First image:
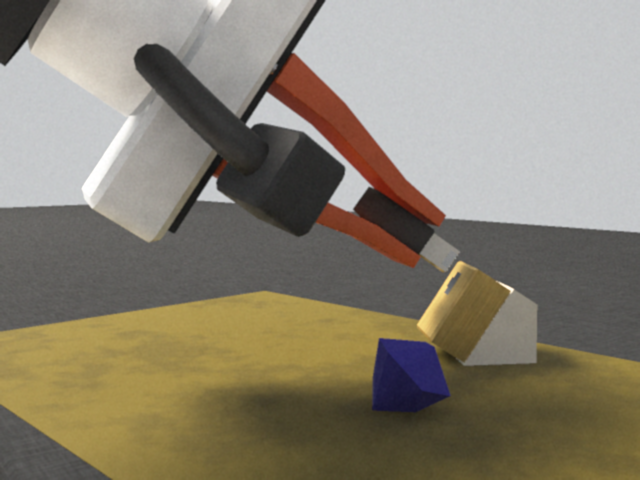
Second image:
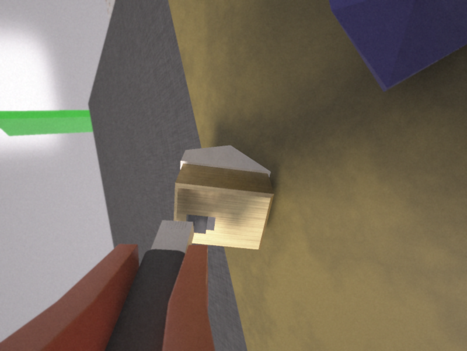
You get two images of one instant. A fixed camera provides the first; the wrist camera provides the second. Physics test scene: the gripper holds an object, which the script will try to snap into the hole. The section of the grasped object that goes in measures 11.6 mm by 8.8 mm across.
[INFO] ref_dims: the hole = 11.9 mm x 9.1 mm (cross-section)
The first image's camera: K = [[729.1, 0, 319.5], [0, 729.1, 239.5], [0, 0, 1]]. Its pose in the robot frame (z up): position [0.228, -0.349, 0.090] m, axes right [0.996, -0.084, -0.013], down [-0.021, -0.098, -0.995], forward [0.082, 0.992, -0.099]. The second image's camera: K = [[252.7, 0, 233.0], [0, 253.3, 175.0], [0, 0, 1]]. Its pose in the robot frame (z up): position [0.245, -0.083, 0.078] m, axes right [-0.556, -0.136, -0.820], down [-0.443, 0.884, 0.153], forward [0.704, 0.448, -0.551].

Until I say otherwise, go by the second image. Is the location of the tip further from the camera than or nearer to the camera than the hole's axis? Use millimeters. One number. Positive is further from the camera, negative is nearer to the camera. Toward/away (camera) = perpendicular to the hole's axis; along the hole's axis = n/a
-1.1

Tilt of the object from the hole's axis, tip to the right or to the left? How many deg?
right, 1.7°

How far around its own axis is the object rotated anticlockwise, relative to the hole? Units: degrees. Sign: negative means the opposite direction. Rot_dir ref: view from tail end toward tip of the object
+6.7

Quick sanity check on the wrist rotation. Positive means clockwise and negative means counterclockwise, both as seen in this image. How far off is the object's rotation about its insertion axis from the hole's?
-6.7°

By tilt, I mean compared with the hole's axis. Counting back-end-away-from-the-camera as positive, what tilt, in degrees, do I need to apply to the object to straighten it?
-9.2 degrees

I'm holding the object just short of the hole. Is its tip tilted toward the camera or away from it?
Toward the camera.
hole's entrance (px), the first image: (452, 283)
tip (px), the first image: (451, 262)
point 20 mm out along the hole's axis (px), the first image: (417, 260)
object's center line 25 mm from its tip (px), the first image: (407, 231)
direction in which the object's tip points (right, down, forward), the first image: [0.81, 0.58, -0.03]
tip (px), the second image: (178, 226)
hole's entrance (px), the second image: (200, 222)
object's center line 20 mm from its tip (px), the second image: (164, 273)
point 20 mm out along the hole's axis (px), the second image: (194, 258)
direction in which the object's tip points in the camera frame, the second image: [0.06, -0.58, 0.81]
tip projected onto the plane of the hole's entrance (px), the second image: (181, 216)
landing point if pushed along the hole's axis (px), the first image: (463, 269)

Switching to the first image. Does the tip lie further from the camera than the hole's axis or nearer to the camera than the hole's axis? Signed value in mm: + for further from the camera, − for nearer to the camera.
-1.9

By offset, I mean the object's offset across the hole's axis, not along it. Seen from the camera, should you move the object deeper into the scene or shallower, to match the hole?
Deeper
